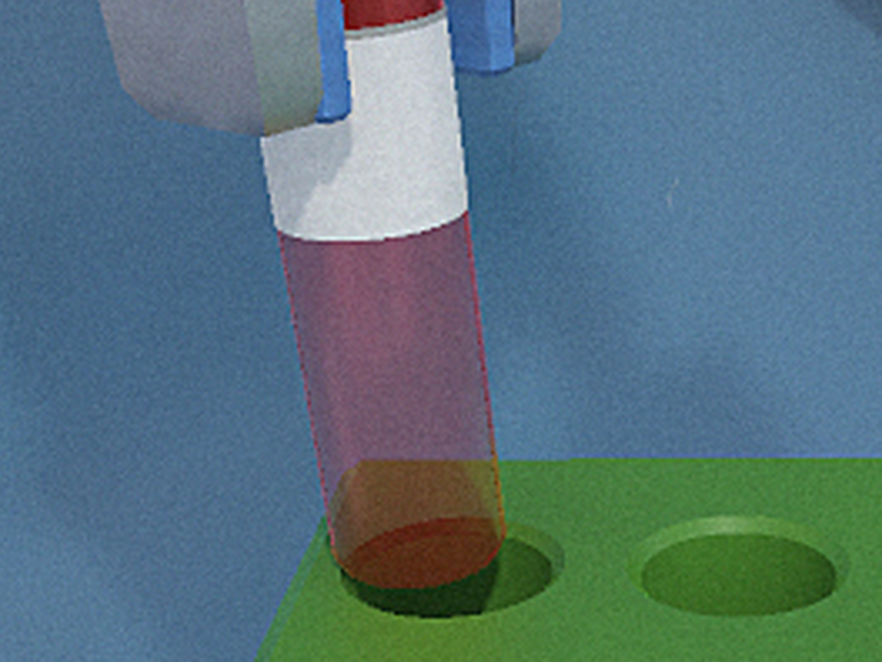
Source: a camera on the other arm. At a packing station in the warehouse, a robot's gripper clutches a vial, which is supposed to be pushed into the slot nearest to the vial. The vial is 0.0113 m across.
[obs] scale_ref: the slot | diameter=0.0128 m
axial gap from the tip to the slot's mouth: 0.3 mm
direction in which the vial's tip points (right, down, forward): [0.05, 0.87, 0.50]
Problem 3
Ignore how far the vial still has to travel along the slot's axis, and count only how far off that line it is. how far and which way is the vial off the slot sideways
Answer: 2.0 mm left
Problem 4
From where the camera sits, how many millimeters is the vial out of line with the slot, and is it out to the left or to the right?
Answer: 2.0 mm, to the left
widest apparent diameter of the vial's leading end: 156 px
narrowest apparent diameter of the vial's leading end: 68 px
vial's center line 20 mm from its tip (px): (378,255)
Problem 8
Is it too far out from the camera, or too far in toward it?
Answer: Too far out from the camera, 1.6 mm.
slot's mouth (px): (453,564)
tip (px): (421,552)
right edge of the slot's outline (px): (551,556)
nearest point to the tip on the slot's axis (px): (453,560)
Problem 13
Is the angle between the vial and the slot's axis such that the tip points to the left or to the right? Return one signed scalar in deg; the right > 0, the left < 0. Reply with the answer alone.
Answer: +2
